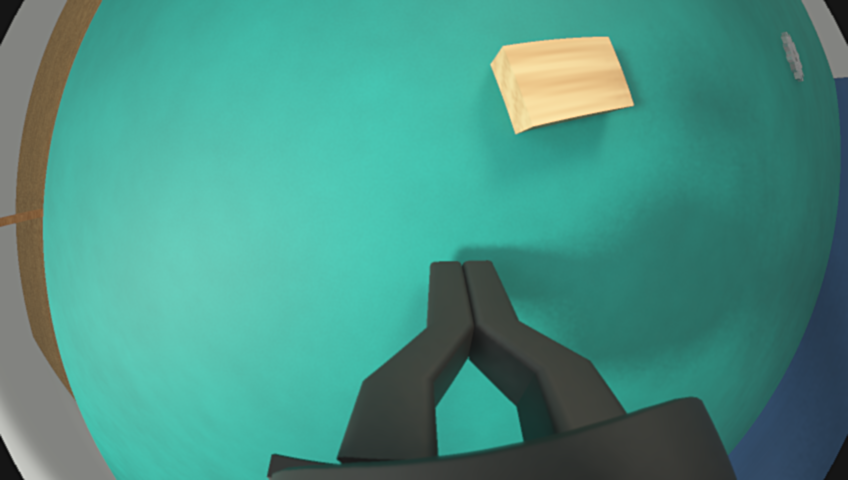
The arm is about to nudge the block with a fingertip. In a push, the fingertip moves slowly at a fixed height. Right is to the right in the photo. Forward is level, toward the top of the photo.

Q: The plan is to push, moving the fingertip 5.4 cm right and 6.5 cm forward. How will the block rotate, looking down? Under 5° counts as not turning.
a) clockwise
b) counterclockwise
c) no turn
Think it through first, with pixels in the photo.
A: The push goes from (459, 283) to (606, 102).
In the photo, it goes mostly up.
The center of mass is at (565, 81). Projected to the push's height, it's at (561, 83).
The push's line passes right of the center of mass.
Pushing up, right of the center of mass, turns it counterclockwise.
Answer: b

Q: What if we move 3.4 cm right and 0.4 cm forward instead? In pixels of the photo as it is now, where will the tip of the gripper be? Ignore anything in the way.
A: (556, 269)
